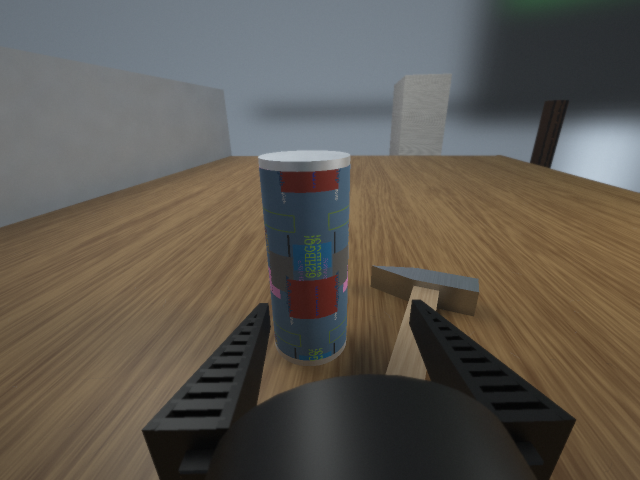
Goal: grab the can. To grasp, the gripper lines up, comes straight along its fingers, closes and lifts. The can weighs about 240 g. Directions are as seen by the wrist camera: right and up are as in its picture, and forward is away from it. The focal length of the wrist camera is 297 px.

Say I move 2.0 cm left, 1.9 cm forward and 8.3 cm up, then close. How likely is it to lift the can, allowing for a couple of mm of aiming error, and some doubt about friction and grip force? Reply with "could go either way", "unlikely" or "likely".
could go either way
